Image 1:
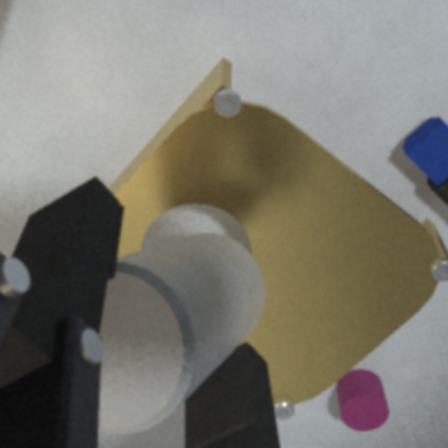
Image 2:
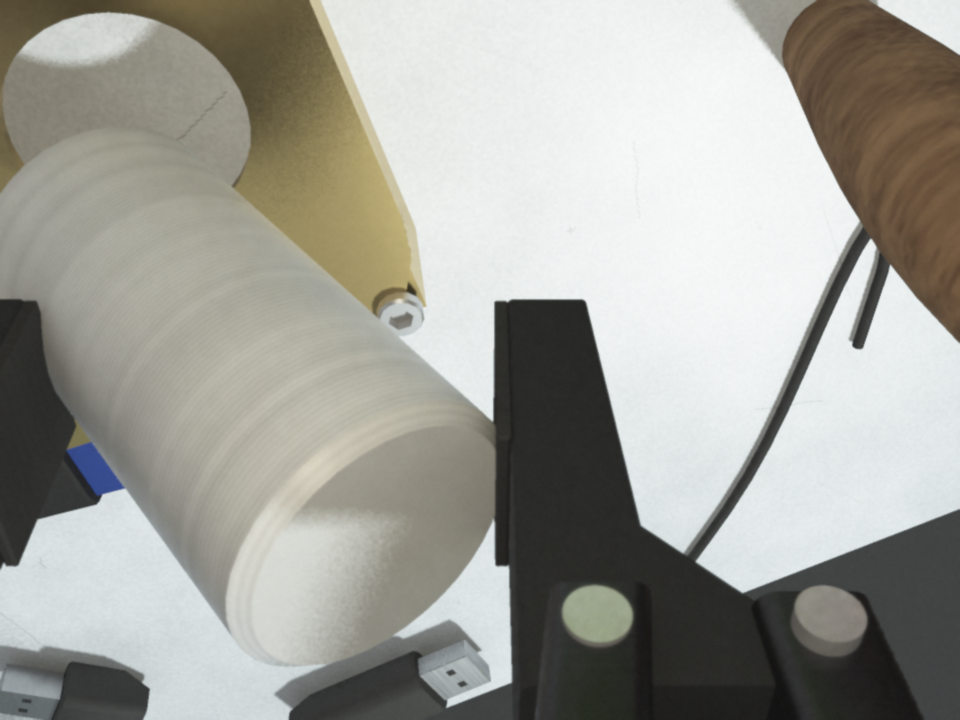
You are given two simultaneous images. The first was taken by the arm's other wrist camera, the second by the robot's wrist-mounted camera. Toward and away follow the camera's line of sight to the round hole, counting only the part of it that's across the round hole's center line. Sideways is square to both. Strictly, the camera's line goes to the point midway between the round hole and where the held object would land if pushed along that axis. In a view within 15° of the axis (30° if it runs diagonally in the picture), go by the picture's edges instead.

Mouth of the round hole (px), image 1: (196, 251)
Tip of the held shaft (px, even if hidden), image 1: (210, 290)
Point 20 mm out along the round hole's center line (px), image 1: (192, 300)
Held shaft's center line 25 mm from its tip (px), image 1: (175, 310)
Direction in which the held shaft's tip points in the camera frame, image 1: [0.27, 0.11, 0.96]
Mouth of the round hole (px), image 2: (128, 129)
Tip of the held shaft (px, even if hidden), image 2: (103, 236)
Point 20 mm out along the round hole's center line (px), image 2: (105, 217)
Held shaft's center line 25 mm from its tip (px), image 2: (208, 353)
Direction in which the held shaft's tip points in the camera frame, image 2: [-0.62, -0.53, 0.58]
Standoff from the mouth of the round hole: 17 mm
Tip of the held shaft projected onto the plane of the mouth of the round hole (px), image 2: (123, 160)
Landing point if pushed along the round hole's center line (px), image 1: (212, 248)

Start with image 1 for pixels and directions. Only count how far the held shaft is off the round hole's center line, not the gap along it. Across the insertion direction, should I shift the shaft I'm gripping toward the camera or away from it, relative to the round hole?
I should shift it away from the camera.

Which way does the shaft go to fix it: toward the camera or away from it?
Away from the camera, 1 mm.

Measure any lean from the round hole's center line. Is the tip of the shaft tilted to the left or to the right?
The tip is tilted to the right.

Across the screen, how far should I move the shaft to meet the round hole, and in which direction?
4 mm to the left

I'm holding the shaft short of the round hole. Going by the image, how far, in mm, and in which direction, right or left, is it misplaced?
4 mm, right

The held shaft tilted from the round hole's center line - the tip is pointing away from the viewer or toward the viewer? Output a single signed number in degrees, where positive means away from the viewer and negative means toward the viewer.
27

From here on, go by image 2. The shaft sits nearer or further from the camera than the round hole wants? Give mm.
Further, 4 mm.
